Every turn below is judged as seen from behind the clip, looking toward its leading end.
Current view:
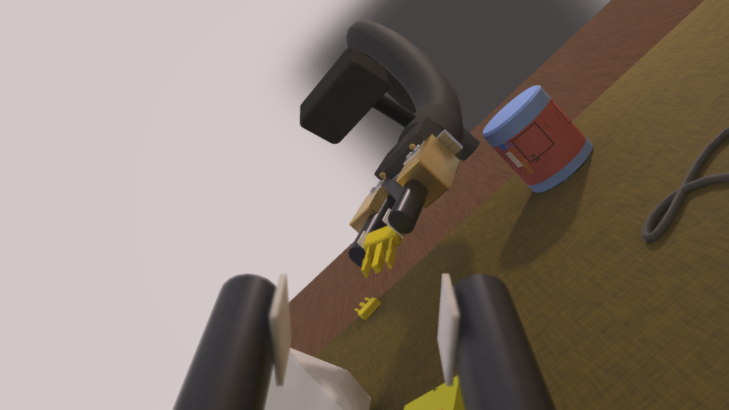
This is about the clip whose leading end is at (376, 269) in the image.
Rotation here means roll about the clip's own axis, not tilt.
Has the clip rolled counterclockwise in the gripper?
yes
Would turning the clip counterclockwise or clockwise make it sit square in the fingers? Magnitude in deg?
22° clockwise
